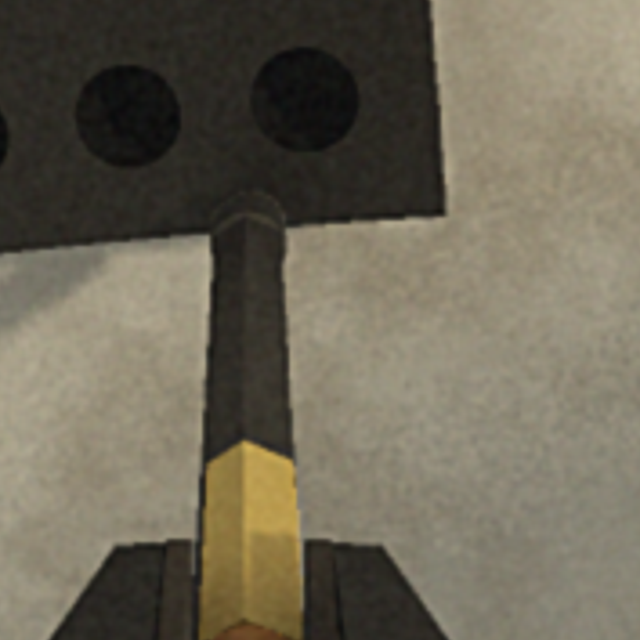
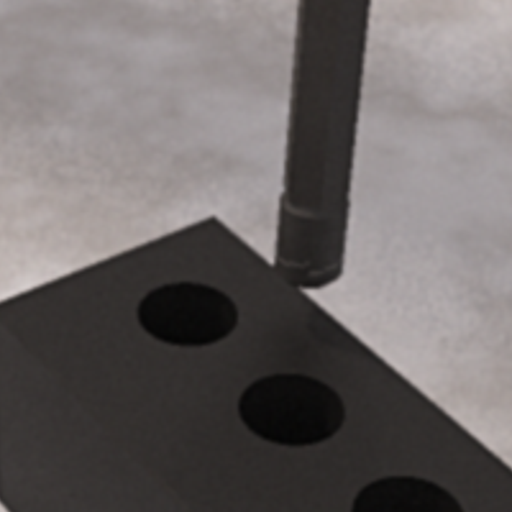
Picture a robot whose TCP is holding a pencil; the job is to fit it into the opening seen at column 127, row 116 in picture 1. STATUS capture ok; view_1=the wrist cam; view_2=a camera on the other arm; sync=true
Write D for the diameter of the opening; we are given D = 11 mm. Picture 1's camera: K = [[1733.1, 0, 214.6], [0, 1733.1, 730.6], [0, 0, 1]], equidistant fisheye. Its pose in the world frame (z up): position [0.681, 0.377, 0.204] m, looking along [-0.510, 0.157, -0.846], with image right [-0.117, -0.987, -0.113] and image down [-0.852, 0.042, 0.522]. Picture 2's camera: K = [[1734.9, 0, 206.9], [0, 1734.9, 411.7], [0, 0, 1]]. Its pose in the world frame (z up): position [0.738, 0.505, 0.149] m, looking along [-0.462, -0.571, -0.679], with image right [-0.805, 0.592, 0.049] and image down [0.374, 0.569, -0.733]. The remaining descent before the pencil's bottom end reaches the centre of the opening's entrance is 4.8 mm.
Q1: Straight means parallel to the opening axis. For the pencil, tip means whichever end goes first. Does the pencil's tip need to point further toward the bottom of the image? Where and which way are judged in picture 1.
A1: Yes
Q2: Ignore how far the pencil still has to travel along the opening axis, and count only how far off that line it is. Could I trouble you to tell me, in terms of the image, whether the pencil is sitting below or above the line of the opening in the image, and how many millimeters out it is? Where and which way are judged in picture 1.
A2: Below, 9.4 mm
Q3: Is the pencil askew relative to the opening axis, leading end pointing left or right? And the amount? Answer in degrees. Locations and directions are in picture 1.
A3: 6° left
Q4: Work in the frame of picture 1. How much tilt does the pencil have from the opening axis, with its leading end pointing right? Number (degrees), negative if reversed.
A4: -6
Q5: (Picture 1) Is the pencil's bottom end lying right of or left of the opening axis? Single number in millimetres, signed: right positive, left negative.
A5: 12.8
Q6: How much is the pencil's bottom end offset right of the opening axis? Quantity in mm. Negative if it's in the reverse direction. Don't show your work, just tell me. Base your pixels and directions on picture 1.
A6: 12.8
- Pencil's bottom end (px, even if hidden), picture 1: (248, 219)
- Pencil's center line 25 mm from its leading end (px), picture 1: (248, 306)
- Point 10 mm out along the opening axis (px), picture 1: (111, 136)
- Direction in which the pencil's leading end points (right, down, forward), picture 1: [0.02, -0.57, 0.82]
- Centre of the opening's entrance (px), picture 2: (291, 409)
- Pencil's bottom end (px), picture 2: (307, 275)
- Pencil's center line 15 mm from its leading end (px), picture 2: (319, 150)
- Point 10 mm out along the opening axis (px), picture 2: (300, 334)
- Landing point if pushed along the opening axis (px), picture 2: (303, 310)
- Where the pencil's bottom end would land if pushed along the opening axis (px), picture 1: (252, 207)
